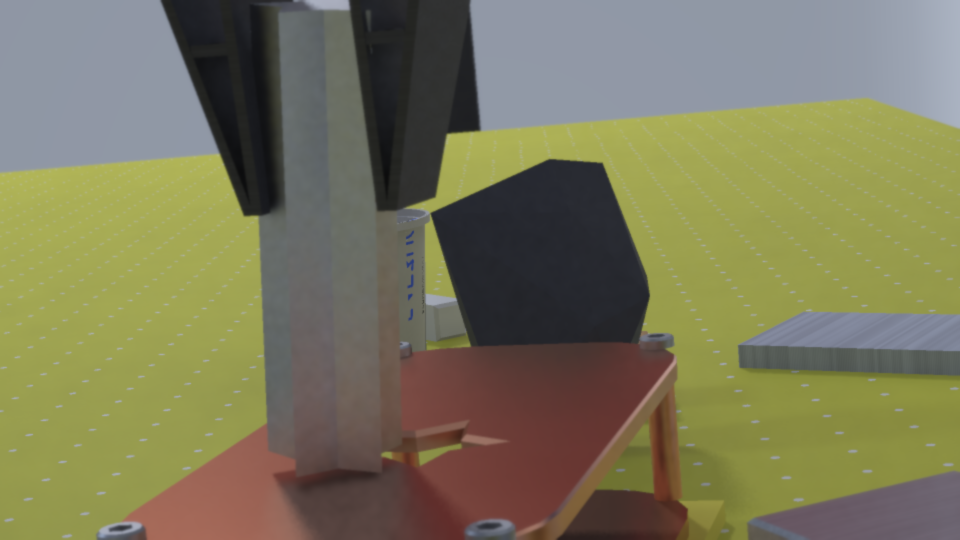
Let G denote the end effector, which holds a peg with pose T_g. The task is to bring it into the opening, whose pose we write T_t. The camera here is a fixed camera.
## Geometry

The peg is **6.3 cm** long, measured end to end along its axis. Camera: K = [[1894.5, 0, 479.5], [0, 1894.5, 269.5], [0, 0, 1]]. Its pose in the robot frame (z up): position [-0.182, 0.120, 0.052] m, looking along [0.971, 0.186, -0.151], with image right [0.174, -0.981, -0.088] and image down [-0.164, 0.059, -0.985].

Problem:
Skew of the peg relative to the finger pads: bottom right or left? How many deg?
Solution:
left, 6°

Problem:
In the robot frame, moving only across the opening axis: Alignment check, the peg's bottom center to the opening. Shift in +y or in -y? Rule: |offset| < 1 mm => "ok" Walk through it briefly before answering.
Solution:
Move right ≈ 11.5 mm, along [0.25, -0.97, 0.00]
Move away from the camera ≈ 8.7 mm, along [0.97, 0.25, 0.00]
y: 11.5 × -0.97 + 8.7 × 0.25 = -9.0 mm
Answer: -y

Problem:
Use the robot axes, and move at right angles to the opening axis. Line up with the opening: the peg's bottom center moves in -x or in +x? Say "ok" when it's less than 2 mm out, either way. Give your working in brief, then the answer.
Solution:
Move right ≈ 11.5 mm, along [0.25, -0.97, 0.00]
Move away from the camera ≈ 8.7 mm, along [0.97, 0.25, 0.00]
x: 11.5 × 0.25 + 8.7 × 0.97 = 11.3 mm
Answer: +x

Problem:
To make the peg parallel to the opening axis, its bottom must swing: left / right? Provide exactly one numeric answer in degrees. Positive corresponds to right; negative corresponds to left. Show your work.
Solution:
Bottom at (336, 454)
50 mm back along its center line: (325, 103)
If it were straight, that would be at (300, 100)
The difference has a component of 25.1 px right
At about 7.4 px/mm, that's 25.1 / 7.4 = 3.4 mm
Its top leans asin(3.4 / 50) = 4° that way, so its bottom points left
Answer: 4

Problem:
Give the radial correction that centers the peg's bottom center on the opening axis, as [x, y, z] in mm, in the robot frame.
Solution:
[11.3, -9.0, 0.0]

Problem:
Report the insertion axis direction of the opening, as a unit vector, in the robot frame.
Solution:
[0.00, 0.00, -1.00]

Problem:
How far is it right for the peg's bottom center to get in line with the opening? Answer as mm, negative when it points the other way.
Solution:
11.5

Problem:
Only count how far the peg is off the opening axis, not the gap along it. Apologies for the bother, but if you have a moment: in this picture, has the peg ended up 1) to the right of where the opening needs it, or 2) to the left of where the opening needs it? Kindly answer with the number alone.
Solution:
2

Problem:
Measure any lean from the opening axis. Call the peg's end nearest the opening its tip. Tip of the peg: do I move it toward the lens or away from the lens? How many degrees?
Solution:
Toward the lens, 6°

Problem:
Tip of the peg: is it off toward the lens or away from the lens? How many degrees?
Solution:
Away from the lens, 6°

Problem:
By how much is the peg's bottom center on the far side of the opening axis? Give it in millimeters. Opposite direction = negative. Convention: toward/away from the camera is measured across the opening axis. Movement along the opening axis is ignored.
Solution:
-8.7
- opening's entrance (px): (416, 443)
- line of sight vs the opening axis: 76°
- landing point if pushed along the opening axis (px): (337, 465)
